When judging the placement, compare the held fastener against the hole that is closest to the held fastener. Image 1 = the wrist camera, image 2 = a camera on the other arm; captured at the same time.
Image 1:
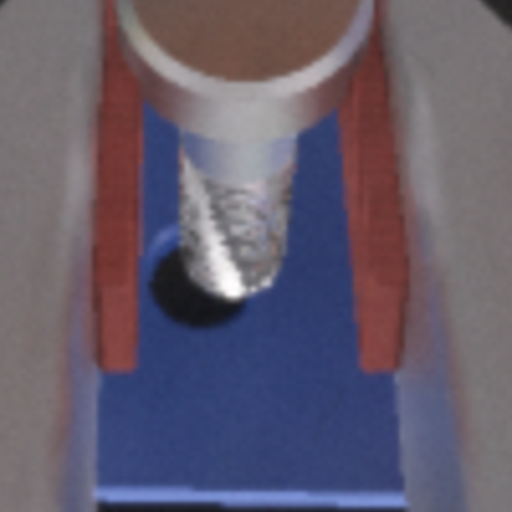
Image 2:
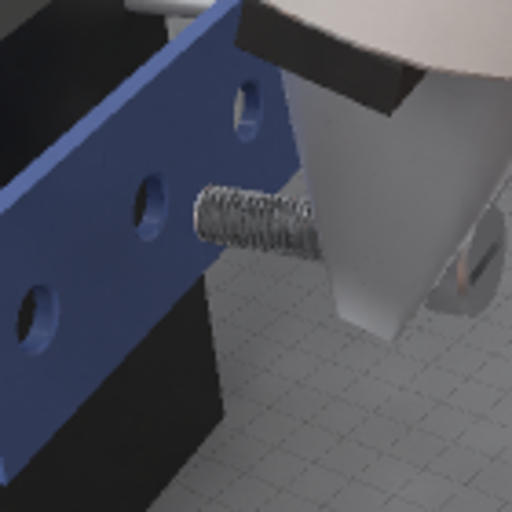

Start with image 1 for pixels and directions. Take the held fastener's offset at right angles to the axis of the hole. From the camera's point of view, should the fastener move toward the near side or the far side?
Toward the far side.
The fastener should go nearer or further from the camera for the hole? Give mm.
Further, 2.1 mm.
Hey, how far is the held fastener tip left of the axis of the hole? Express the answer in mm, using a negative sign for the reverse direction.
-2.5
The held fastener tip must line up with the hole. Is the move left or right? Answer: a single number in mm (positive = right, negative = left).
-2.5
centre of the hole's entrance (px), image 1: (200, 274)
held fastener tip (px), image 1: (232, 249)
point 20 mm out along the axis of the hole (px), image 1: (201, 169)
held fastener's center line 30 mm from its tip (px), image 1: (241, 61)
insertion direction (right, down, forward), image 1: [0.00, 0.55, 0.83]
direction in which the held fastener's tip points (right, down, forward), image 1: [0.00, 0.55, 0.83]
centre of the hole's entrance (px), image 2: (151, 206)
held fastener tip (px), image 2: (206, 212)
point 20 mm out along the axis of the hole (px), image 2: (280, 228)
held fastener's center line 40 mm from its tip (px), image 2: (484, 259)
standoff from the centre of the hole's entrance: 10.3 mm
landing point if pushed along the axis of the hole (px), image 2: (140, 201)
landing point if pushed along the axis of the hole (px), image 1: (230, 300)
